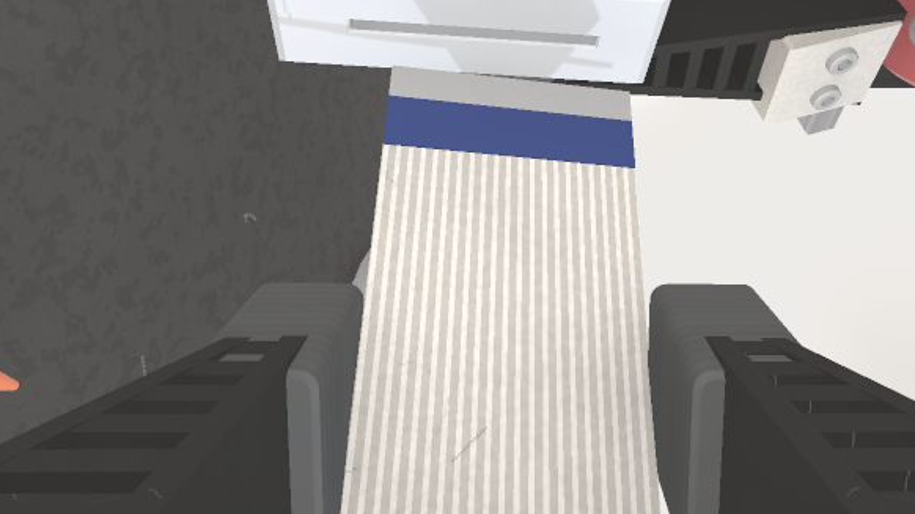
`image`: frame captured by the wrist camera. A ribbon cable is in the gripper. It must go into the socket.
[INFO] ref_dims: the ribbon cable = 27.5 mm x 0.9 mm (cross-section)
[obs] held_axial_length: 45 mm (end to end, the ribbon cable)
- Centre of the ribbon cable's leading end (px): x=513, y=81
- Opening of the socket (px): x=474, y=34
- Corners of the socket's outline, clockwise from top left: x=349, y=20, x=597, y=37, x=595, y=47, x=350, y=30
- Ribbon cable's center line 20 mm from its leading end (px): x=509, y=244
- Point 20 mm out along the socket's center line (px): x=468, y=178
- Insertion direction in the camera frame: [-0.01, -0.77, 0.63]
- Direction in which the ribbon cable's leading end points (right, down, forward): [0.01, -0.85, 0.52]
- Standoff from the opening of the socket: 3.8 mm
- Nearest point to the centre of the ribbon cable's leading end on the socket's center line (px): x=473, y=58
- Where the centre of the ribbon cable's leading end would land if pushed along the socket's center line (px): x=513, y=57

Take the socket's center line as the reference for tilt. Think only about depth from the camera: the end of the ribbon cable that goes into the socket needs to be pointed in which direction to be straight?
Away from the camera

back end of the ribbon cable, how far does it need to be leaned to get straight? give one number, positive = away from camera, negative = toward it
-8°

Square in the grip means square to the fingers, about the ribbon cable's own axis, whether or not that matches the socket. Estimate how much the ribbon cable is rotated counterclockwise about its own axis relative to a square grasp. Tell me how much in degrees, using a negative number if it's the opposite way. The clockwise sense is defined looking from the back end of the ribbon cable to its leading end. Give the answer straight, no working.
-9

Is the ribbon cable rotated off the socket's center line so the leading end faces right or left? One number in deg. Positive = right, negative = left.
1

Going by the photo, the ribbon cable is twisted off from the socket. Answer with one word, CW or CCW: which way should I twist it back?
CCW

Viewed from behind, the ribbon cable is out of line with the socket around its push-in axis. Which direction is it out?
Clockwise

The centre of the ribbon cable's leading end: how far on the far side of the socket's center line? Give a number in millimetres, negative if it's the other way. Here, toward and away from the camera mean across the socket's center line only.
3.6

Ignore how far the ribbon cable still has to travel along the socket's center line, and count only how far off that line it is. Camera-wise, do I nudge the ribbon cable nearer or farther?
nearer
